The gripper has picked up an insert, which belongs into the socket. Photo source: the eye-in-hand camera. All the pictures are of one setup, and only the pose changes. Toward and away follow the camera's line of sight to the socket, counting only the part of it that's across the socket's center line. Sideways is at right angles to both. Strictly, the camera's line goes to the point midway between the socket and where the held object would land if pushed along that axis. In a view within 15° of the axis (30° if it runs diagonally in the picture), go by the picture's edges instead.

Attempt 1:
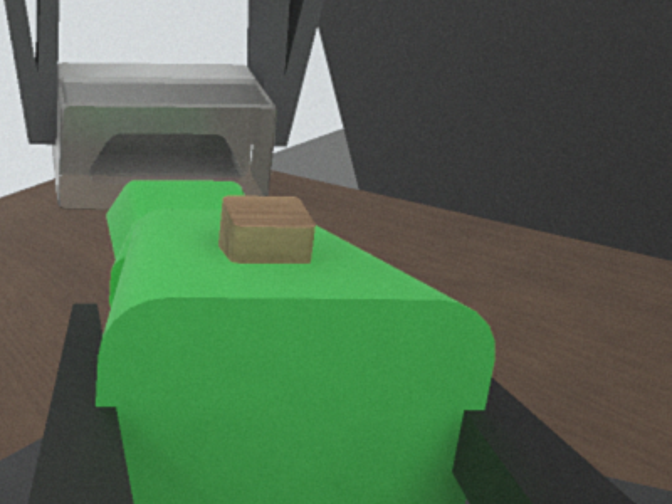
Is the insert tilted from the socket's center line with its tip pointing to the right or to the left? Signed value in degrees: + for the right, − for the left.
0
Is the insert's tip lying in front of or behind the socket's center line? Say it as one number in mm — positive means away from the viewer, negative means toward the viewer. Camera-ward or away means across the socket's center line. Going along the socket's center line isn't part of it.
0.0
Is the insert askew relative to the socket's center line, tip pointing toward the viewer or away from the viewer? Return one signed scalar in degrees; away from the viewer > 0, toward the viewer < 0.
0
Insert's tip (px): (181, 198)
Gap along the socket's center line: 16.1 mm

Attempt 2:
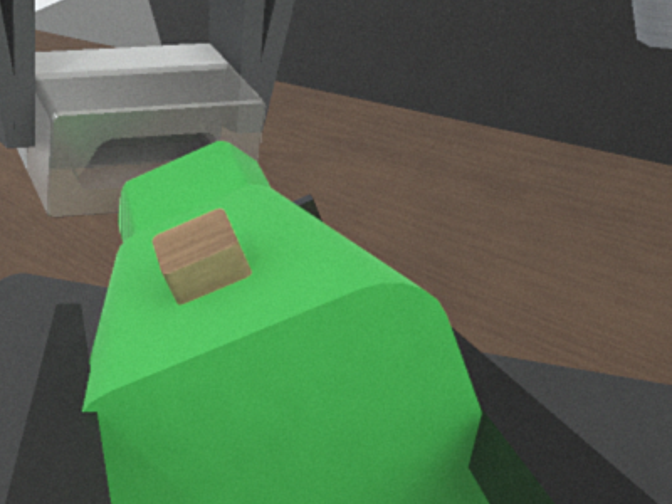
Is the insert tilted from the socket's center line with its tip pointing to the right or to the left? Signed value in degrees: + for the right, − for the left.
+6
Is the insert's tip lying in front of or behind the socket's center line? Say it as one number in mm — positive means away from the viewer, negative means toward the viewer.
-2.7
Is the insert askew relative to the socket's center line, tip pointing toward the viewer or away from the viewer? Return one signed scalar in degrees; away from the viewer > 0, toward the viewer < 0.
+8
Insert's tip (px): (179, 176)
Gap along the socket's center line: 11.0 mm

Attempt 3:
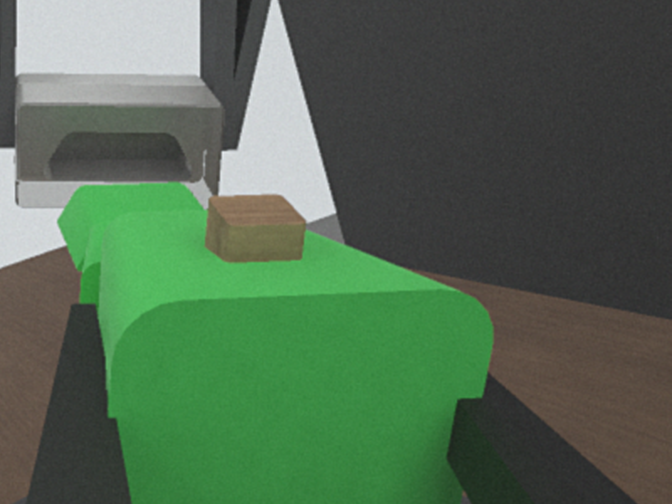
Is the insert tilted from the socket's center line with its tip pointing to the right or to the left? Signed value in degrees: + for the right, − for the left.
-5
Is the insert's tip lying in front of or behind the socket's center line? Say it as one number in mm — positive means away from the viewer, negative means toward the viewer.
-0.3
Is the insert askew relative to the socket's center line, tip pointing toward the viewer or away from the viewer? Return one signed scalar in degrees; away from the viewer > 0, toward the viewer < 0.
-6
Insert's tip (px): (129, 201)
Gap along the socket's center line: 22.9 mm
